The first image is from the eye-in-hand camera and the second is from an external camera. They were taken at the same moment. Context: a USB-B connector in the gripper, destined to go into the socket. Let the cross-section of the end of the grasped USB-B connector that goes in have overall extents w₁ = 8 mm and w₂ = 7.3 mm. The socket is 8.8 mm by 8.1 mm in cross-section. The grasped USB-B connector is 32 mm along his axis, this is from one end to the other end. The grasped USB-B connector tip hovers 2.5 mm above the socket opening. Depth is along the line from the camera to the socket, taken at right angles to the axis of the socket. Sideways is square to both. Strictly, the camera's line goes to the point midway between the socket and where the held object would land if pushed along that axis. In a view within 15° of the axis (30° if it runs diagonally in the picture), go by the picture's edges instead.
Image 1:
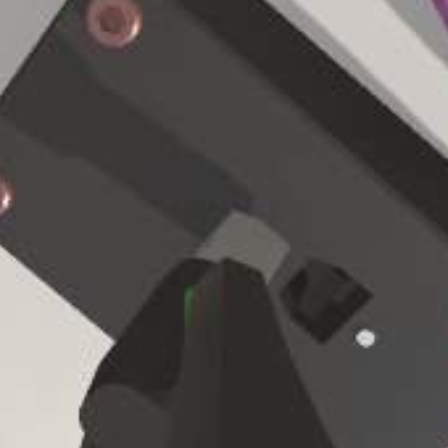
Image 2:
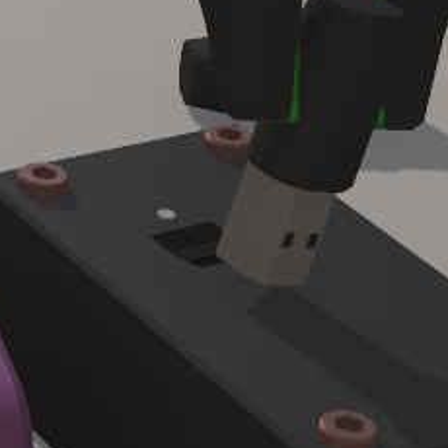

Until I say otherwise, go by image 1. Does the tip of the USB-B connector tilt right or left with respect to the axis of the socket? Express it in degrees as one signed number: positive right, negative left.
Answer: +3
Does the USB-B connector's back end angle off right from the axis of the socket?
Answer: No
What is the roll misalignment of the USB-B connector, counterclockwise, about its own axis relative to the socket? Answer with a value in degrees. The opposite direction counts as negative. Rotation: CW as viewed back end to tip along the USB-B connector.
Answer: 0
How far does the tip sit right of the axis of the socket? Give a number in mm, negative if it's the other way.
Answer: -10
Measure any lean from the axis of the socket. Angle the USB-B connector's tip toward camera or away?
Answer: away
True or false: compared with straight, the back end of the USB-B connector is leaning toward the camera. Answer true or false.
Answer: false
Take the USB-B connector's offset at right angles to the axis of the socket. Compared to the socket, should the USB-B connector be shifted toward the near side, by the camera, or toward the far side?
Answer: Toward the far side, 3 mm.
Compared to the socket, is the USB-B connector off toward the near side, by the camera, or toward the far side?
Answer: Toward the near side, 3 mm.
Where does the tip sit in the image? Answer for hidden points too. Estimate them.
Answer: (246, 244)
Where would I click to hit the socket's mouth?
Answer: (321, 298)
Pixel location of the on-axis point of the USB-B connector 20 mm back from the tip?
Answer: (176, 348)
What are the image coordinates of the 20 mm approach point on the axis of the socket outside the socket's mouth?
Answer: (289, 378)
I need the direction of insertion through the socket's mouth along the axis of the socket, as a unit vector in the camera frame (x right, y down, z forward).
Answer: [0.26, -0.41, 0.87]
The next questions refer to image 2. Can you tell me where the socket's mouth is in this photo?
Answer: (201, 245)
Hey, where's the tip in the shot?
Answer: (262, 272)
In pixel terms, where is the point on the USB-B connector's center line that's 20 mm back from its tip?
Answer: (322, 104)
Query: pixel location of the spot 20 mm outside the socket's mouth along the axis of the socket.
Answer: (226, 85)
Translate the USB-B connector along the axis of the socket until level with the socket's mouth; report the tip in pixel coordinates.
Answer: (259, 291)
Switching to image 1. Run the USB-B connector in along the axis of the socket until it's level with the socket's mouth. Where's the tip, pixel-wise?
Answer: (250, 237)
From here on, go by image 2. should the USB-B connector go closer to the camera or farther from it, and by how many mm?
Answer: farther from the camera, 8 mm
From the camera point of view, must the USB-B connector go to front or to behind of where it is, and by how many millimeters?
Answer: To behind, 8 mm
